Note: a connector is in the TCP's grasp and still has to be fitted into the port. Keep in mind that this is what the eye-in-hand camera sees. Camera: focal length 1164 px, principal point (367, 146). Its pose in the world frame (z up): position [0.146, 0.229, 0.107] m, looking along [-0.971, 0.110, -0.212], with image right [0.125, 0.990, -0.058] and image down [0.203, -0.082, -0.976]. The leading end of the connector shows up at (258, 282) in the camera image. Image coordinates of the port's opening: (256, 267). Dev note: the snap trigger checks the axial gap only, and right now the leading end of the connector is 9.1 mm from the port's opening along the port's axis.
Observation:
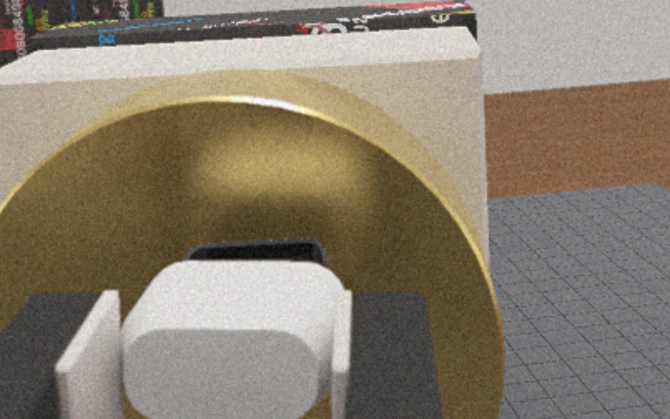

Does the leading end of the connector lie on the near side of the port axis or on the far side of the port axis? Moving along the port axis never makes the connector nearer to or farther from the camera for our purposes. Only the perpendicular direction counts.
Near side
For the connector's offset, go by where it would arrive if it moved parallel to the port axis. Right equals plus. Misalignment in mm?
1 mm
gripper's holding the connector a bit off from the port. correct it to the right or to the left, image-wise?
to the left
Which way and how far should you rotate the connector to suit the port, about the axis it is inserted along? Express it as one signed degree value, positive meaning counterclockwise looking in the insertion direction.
+3.3°
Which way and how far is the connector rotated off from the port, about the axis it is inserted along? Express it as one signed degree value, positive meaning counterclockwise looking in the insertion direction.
-3.3°
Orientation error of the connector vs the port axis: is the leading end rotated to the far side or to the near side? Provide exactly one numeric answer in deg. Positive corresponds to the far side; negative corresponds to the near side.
+1.2
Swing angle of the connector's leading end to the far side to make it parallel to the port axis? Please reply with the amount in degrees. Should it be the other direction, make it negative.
-1.2
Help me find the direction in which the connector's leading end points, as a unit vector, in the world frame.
[-0.99, 0.15, -0.03]
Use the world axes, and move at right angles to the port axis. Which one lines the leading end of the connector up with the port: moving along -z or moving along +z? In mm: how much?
-z, 1 mm
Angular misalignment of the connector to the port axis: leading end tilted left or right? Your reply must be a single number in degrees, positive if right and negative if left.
+1.8
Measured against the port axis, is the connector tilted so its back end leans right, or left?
Left
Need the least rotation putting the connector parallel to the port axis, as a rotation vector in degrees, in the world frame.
[0, 2, 1]
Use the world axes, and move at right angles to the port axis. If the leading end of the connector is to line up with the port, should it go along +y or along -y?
-y
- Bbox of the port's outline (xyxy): [187, 241, 324, 294]
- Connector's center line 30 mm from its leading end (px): (223, 369)
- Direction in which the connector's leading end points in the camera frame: [0.03, -0.18, 0.98]
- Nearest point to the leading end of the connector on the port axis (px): (249, 290)
